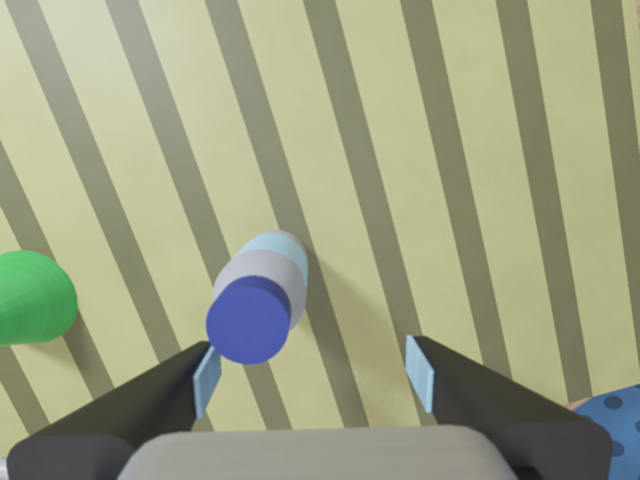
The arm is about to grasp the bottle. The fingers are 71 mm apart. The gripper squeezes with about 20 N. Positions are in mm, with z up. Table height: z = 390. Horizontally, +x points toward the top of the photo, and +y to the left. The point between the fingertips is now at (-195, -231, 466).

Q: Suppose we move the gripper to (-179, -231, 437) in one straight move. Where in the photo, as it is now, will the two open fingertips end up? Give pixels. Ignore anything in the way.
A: (234, 291) and (388, 288)

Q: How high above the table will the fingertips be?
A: 47 mm

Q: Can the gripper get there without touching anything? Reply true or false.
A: false
